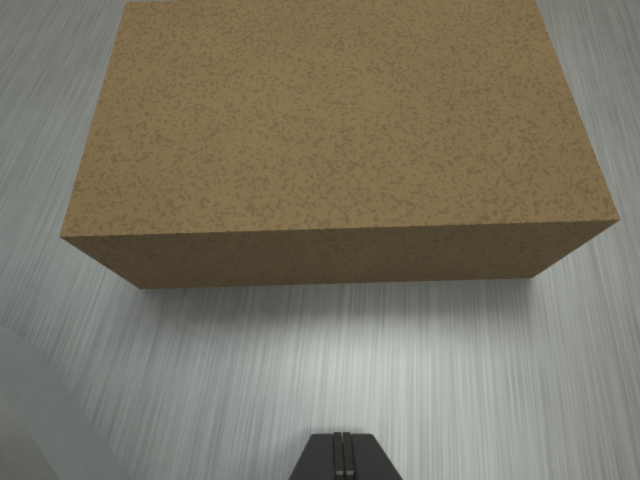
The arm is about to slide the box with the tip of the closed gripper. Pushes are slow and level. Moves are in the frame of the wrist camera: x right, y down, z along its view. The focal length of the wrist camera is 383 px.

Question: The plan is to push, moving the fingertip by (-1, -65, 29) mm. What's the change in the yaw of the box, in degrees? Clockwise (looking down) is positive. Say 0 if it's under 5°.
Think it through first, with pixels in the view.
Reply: The push goes from (341, 442) to (334, 230).
In the view, it goes mostly up.
The center of mass is at (331, 141). Projected to the push's height, it's at (330, 169).
The push's line passes through the center of mass.
Pushing up, through the center of mass, slides it with almost no turn.
Answer: 0

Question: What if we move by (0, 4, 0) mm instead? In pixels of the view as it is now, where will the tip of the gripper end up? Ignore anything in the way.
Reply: (341, 454)
